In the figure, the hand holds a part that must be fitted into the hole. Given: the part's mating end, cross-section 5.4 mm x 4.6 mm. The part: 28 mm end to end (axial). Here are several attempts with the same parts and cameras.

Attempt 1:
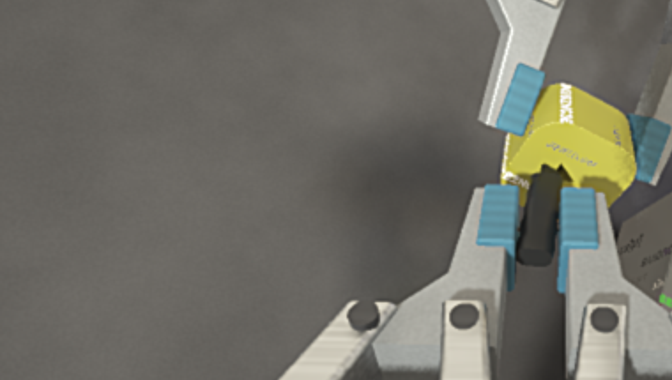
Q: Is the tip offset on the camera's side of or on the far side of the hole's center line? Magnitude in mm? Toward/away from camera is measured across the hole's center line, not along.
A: camera's side, 2.2 mm

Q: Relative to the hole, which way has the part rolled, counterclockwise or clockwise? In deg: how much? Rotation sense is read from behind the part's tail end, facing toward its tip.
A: counterclockwise, 28 degrees

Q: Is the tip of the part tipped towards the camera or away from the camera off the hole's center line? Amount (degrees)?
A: away, 3 degrees

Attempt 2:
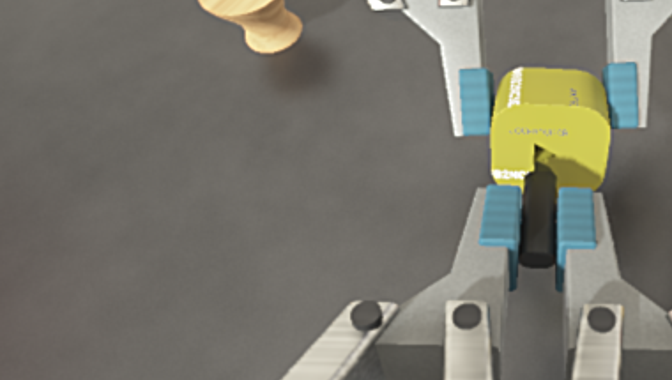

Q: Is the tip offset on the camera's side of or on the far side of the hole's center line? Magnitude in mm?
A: 0.0 mm

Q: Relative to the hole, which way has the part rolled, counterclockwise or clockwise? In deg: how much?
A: 0 degrees

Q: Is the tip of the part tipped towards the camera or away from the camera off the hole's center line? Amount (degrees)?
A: 0 degrees

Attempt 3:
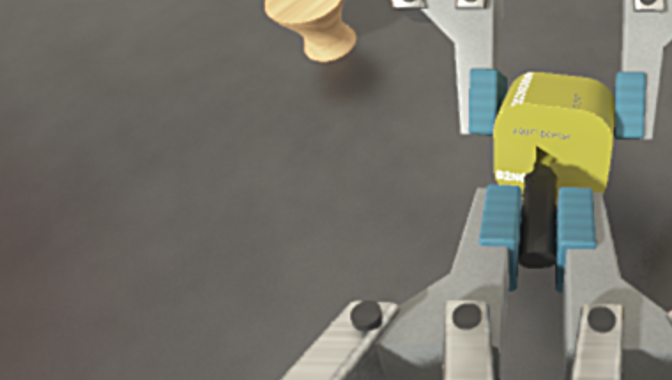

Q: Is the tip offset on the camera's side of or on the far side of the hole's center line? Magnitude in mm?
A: 0.0 mm

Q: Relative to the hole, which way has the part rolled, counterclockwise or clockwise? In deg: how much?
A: counterclockwise, 6 degrees

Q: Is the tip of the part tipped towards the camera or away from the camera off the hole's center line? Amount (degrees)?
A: towards, 2 degrees

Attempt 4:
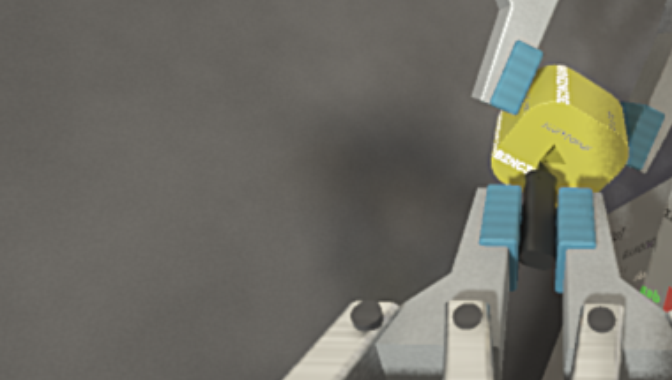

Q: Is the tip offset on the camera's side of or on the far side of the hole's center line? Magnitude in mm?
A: far side, 1.1 mm

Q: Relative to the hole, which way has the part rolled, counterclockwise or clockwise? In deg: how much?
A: counterclockwise, 12 degrees

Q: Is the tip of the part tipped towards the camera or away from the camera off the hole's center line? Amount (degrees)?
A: 0 degrees

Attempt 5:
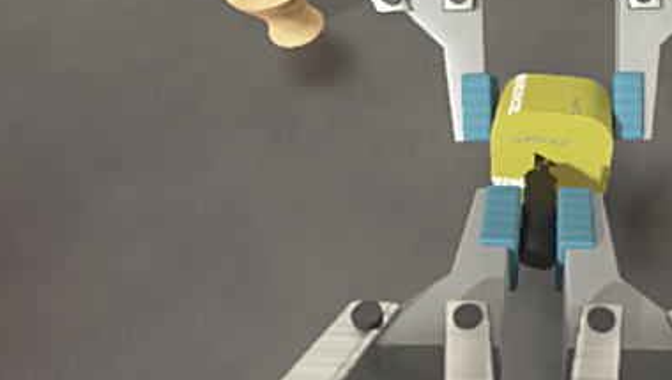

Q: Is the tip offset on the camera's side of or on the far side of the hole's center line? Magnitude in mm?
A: far side, 0.1 mm

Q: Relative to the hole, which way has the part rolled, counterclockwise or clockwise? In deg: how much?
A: clockwise, 22 degrees

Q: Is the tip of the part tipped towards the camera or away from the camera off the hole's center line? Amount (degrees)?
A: away, 1 degree

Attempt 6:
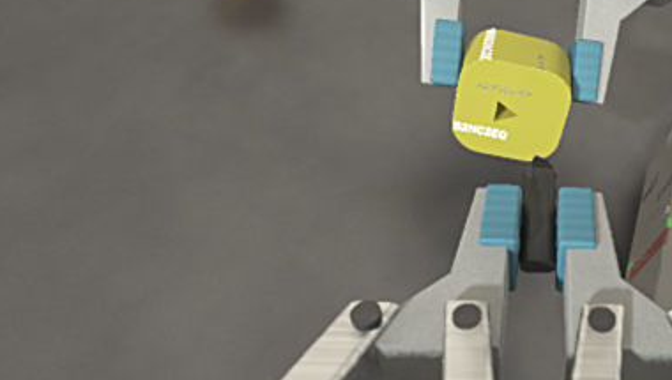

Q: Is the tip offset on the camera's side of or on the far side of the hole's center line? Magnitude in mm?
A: far side, 0.4 mm

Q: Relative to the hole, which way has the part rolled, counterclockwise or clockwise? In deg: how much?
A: counterclockwise, 11 degrees

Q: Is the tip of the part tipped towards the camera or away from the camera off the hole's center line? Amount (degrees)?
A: towards, 9 degrees

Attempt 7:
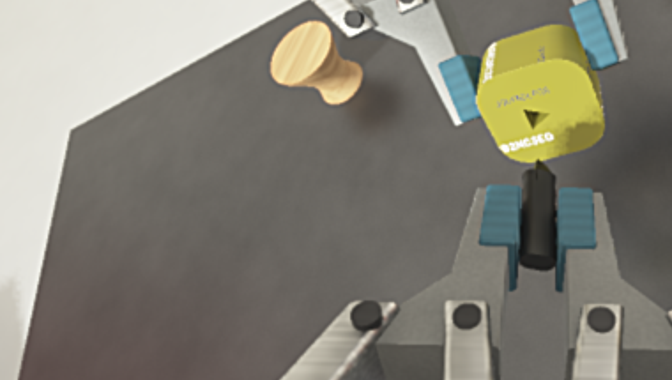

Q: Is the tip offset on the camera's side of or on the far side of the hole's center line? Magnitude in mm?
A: far side, 3.8 mm

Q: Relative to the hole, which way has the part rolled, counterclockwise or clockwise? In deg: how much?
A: clockwise, 38 degrees

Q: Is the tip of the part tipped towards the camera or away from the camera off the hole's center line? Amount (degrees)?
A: 0 degrees

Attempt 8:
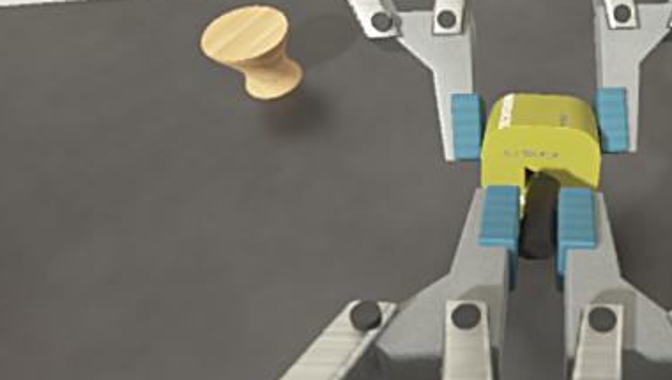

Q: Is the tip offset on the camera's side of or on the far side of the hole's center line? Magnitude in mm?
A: camera's side, 1.6 mm

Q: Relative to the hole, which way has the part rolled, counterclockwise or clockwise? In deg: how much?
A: counterclockwise, 2 degrees

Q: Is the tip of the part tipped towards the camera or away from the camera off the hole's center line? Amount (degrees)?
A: away, 5 degrees
